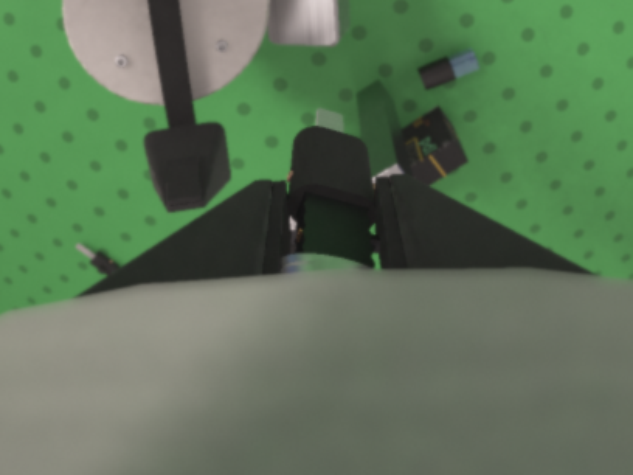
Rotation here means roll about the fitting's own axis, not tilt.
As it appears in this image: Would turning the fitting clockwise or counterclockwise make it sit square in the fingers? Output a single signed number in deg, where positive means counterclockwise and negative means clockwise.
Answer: 21
